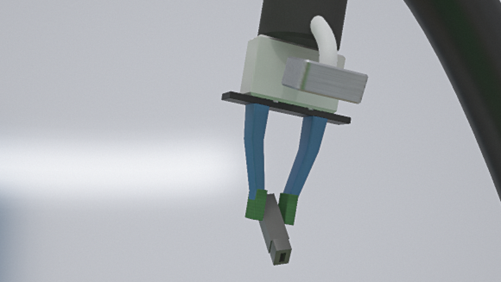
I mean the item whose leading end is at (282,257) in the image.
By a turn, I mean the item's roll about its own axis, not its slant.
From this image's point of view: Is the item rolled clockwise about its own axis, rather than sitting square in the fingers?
no
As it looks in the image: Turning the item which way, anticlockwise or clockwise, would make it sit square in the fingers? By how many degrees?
19° clockwise
